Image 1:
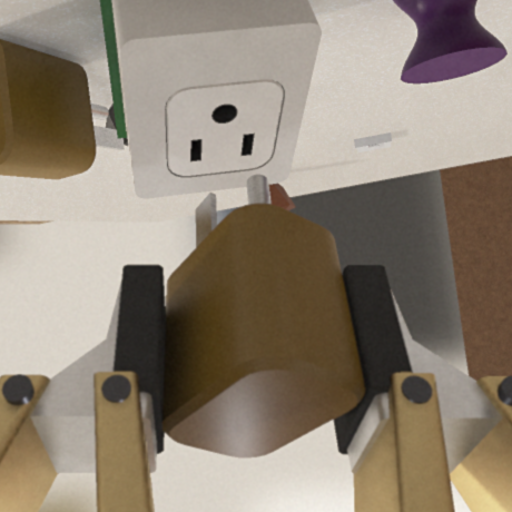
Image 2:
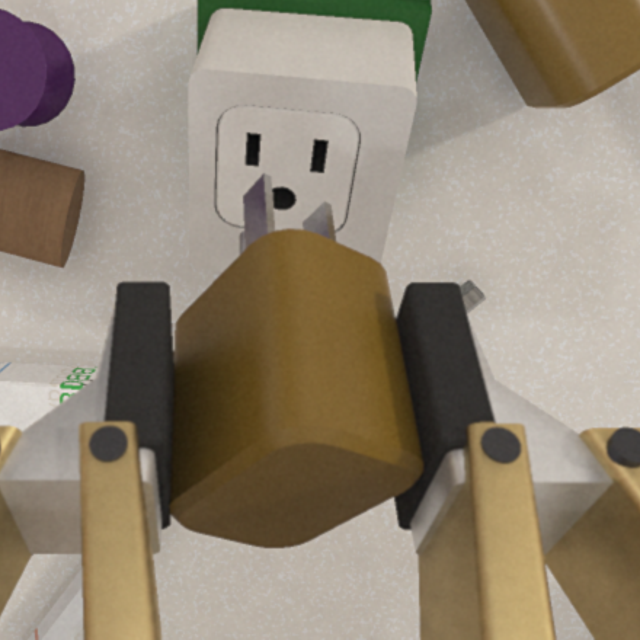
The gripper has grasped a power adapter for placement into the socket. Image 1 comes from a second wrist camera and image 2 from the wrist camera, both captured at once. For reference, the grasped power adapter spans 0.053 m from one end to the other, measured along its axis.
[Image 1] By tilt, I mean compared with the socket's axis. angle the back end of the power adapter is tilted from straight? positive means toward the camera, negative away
+9°
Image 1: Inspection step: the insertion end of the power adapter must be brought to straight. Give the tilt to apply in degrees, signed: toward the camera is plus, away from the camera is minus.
9°
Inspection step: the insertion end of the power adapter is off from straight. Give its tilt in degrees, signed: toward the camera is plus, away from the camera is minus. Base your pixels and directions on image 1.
-9°
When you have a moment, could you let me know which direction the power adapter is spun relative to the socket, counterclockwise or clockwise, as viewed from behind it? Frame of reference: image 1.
Clockwise
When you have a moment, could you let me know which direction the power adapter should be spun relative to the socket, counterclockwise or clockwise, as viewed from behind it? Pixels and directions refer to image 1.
Counterclockwise
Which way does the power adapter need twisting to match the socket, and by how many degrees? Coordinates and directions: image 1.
Counterclockwise, 31°
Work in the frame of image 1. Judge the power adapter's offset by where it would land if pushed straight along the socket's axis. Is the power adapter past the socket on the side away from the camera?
Yes
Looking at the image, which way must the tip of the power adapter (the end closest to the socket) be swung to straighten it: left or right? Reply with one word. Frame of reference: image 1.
left
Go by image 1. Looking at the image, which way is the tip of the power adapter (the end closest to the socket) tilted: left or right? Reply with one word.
right
